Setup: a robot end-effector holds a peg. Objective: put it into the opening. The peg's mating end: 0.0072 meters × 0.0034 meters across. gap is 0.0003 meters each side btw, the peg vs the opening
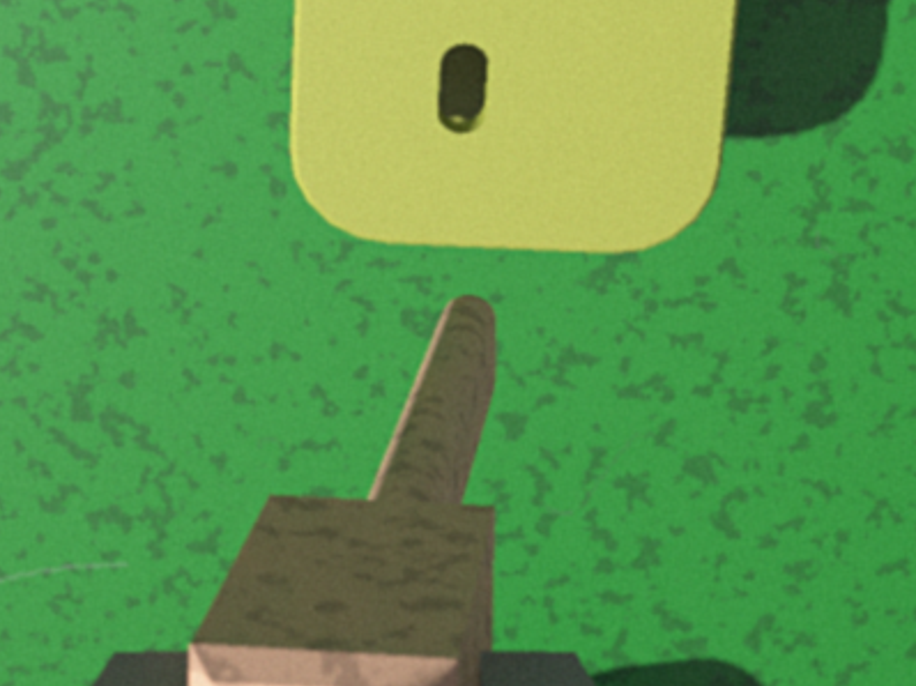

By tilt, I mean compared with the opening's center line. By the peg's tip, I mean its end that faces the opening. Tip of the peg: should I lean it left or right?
Left.
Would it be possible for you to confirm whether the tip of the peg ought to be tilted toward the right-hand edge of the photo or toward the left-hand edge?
It ought to be tilted toward the left-hand edge.
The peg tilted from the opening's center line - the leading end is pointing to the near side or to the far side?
far side
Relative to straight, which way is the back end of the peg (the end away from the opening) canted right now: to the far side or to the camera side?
Camera side
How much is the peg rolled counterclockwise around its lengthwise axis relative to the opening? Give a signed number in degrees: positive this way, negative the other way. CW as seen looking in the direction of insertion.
+3
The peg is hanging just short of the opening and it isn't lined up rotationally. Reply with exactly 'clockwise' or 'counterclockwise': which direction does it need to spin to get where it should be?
clockwise
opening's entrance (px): (463, 88)
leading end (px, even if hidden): (469, 349)
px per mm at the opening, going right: 12.8
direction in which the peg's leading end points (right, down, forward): [0.11, -0.07, 0.99]
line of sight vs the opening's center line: 24 degrees
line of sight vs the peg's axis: 16 degrees
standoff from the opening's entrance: 40 mm
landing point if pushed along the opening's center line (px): (460, 87)
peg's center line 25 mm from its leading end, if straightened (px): (477, 594)
